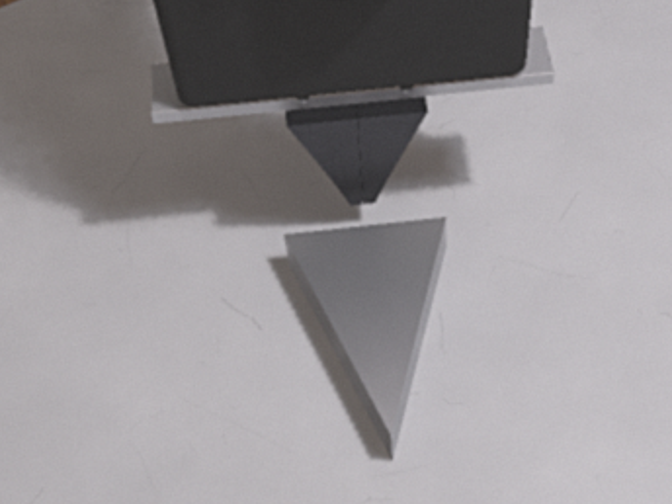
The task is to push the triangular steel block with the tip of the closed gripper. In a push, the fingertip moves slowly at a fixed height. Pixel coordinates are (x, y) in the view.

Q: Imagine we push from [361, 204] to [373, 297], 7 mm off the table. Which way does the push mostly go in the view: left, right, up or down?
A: down

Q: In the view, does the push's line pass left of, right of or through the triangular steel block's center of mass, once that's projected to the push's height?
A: Through it

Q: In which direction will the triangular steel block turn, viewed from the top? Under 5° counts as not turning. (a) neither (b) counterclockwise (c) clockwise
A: a
